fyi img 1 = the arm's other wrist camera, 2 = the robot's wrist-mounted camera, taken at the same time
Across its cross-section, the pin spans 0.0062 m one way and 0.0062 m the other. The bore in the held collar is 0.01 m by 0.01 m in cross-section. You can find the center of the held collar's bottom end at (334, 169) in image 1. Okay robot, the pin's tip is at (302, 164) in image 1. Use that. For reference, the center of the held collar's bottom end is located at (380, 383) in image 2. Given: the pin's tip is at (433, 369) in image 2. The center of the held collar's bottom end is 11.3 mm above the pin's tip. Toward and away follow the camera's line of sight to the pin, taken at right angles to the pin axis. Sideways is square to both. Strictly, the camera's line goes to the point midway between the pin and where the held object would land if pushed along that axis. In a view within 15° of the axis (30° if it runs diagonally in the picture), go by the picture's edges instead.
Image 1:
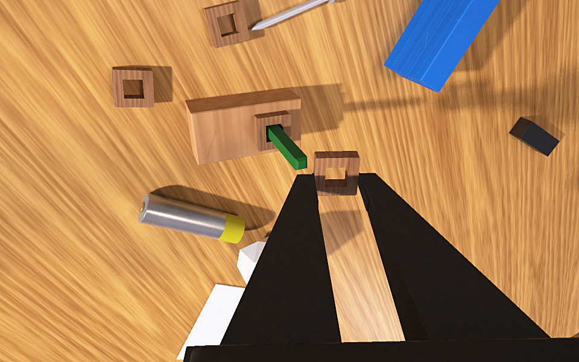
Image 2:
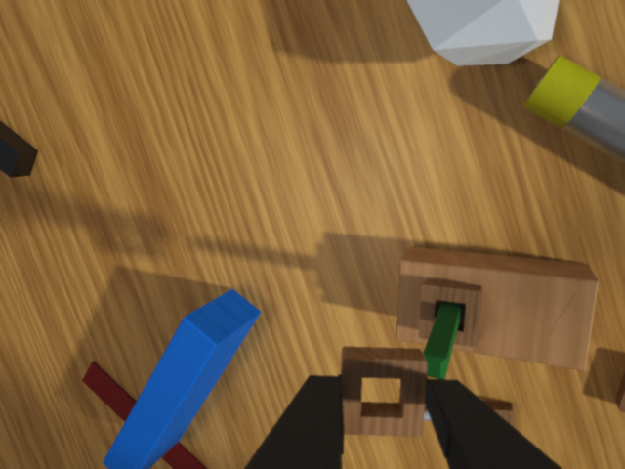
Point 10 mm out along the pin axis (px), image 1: (310, 174)
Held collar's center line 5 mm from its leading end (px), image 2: (382, 394)
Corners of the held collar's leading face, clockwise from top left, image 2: (341, 345), (422, 348), (417, 420), (339, 418)
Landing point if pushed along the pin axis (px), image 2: (390, 363)
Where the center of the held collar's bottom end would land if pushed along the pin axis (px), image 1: (324, 159)
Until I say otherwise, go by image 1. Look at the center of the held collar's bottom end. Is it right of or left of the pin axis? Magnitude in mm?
Right, 9.3 mm
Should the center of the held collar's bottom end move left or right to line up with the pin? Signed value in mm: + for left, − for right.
9.3
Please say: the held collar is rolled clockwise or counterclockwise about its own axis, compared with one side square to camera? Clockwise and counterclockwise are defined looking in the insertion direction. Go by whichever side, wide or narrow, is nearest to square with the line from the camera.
Clockwise
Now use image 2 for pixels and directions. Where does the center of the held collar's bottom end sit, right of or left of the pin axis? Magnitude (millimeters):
Left, 10.6 mm
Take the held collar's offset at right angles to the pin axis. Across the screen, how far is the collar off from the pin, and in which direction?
10.6 mm to the left
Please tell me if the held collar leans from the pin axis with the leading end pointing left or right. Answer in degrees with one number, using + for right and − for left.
-18
